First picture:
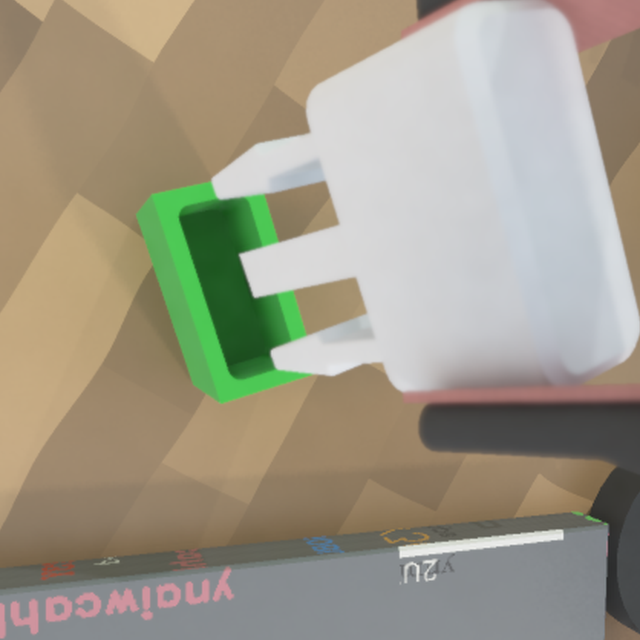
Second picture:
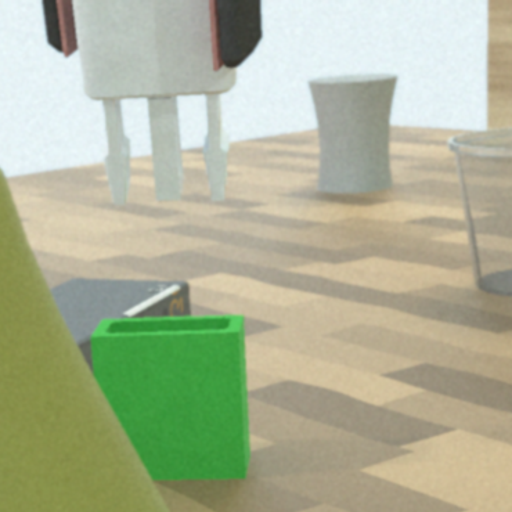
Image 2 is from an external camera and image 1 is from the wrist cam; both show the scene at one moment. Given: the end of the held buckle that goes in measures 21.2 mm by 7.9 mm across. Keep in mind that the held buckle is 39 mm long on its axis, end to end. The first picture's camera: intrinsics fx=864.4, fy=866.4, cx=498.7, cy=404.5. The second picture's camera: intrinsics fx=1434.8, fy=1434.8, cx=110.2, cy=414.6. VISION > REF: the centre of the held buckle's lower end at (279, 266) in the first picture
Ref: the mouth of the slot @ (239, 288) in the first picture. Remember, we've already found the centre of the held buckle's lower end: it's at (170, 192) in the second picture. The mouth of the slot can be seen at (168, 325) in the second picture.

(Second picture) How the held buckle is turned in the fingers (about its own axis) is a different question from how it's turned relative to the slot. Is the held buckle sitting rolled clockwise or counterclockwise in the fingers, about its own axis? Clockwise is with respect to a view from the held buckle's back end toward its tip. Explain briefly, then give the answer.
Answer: Across its tip, its midline runs from (115, 194) to (225, 189)
Square in the fingers, that would run from (121, 185) to (221, 198)
So it's rolled about 21° counterclockwise
=> counterclockwise

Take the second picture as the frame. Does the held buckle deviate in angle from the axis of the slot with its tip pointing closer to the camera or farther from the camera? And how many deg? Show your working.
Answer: If it were straight, the held buckle would be seen about 81° from end-on
It's seen about 64° from end-on
Its back end leans 81 - 64 = 17° closer to the camera, so its tip points farther from the camera
=> farther, 17°

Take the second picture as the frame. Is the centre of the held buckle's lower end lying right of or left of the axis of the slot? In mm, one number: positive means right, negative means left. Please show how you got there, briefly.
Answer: Tip at (170, 192), slot at (168, 325)
Gap along the axis ≈ 23.8 mm
Pushed straight in, it lands at (178, 325)
Its miss has a component of 10.1 px right
Scale that way ≈ 5.62 px/mm
Offset = 10.1 / 5.62 = 1.8 mm
=> 1.8

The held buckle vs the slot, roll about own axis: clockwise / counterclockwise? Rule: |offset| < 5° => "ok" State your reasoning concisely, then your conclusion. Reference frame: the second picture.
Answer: Across its tip, its midline runs from (115, 194) to (225, 189)
Matched to the slot, that would run from (115, 194) to (225, 190)
So it's rolled about 1° counterclockwise
=> ok

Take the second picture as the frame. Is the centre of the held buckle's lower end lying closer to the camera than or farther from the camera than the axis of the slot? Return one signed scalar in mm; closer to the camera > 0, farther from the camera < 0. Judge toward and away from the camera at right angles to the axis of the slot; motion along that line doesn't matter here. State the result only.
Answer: 0.6

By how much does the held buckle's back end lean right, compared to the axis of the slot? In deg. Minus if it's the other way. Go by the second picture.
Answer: -1
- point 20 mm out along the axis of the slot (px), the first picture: (273, 286)
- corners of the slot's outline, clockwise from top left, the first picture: (175, 207), (246, 192), (298, 362), (232, 383)
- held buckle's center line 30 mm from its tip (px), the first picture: (480, 215)
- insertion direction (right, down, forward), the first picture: [-0.44, -0.11, 0.89]
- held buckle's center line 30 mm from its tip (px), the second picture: (155, 23)
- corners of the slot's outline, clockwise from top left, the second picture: (111, 321), (231, 317), (227, 329), (104, 333)
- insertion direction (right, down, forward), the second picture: [0.07, 0.95, 0.30]
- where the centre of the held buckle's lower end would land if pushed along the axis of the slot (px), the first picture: (237, 272)
